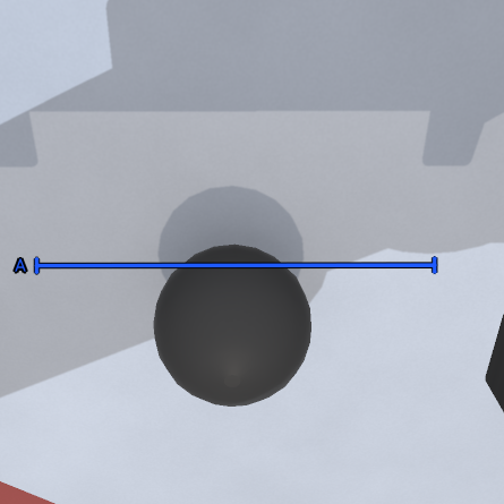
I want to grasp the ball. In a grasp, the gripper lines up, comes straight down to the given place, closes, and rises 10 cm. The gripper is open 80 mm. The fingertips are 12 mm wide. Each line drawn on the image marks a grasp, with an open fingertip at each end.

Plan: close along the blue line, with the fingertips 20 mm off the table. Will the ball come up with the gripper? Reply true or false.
false
